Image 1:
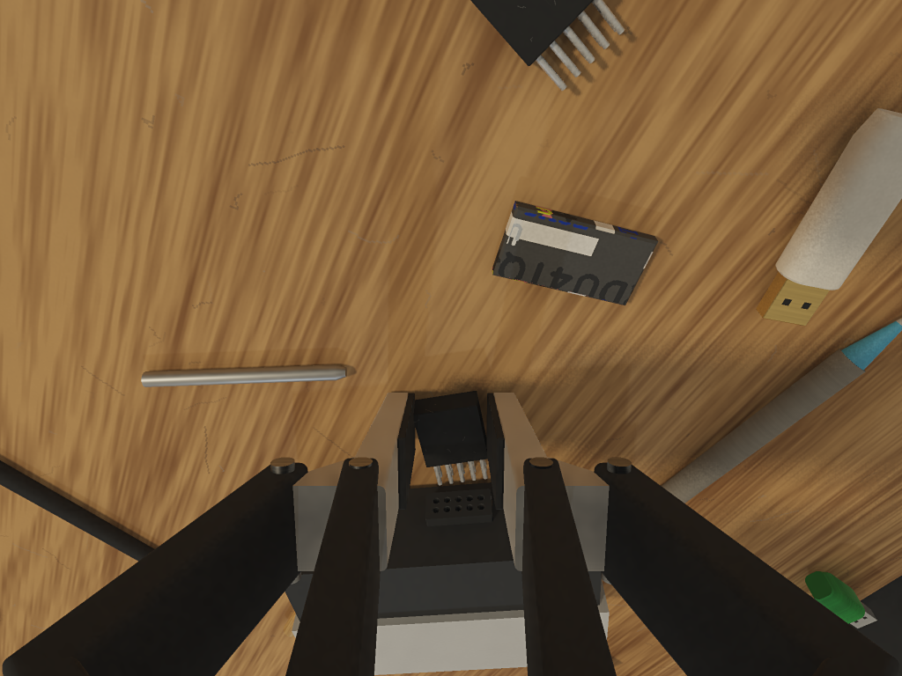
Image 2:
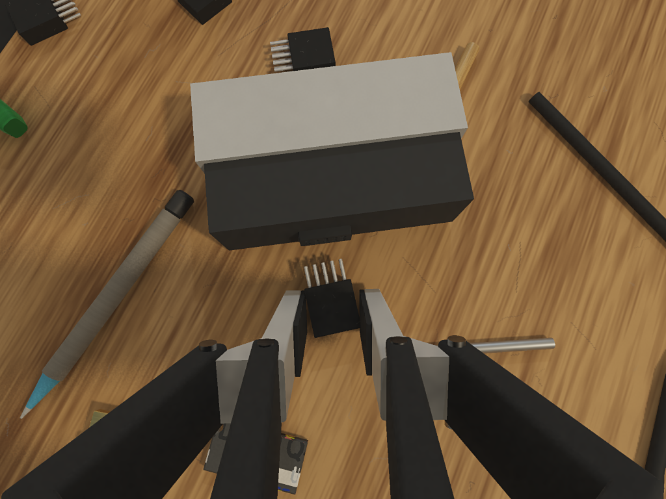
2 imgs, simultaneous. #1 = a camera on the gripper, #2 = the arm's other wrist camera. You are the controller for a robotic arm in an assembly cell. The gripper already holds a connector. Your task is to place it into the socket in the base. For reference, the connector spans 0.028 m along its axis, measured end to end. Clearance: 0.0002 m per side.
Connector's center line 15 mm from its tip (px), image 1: (453, 437)
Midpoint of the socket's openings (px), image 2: (325, 240)
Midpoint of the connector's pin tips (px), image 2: (322, 263)
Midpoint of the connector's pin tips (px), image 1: (462, 476)
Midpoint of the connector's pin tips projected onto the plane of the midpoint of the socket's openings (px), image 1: (465, 494)
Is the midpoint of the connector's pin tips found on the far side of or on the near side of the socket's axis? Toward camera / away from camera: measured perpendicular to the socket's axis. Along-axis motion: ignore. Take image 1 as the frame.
Far side
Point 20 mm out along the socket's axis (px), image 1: (451, 459)
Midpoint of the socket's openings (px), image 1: (458, 503)
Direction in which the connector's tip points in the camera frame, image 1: [0.19, 0.87, 0.44]
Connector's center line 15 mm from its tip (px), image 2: (330, 300)
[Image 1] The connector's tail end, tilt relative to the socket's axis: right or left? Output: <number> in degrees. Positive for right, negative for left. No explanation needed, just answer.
-4
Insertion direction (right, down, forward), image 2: [-0.13, -0.97, 0.22]
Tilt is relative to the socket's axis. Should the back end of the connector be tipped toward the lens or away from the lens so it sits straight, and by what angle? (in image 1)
Toward the lens, 9°
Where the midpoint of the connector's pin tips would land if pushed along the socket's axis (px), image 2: (320, 243)
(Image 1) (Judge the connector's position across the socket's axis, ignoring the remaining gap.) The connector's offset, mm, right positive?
2.6 mm
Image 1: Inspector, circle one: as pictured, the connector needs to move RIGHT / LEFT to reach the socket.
Left
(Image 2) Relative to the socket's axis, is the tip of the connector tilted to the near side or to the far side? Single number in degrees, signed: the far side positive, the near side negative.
-8
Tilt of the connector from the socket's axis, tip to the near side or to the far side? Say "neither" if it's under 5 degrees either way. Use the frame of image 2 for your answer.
Near side
